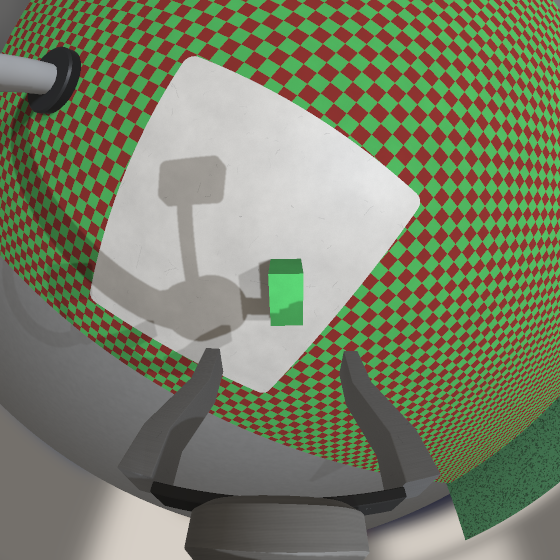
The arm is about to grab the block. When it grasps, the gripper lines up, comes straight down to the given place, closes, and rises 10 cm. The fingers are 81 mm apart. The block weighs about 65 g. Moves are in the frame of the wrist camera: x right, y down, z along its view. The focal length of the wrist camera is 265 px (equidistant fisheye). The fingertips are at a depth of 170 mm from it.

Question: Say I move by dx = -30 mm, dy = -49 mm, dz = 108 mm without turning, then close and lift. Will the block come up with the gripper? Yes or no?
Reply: No

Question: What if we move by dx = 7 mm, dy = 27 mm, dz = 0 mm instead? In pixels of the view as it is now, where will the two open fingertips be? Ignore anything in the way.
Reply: [233, 397] and [348, 398]

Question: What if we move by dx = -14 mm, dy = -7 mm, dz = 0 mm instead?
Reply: [201, 350] and [320, 354]

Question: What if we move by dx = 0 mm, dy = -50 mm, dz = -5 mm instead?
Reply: [218, 287] and [345, 290]

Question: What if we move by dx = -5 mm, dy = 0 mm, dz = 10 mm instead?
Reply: [217, 356] and [330, 359]

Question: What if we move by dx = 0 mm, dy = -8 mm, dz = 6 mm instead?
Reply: [222, 347] and [340, 349]

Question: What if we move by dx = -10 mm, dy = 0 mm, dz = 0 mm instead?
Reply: [208, 360] and [327, 363]

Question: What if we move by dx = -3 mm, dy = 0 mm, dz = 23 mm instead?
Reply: [223, 352] and [330, 354]
